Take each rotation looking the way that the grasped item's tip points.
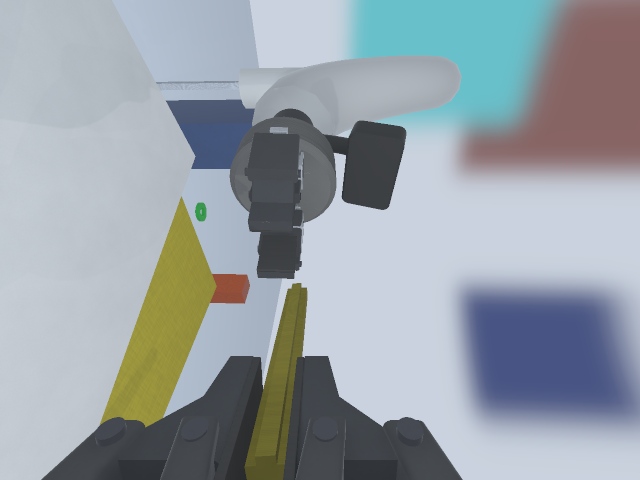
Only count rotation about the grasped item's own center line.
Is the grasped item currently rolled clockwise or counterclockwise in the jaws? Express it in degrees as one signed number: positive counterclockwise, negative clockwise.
5

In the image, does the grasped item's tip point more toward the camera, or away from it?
away
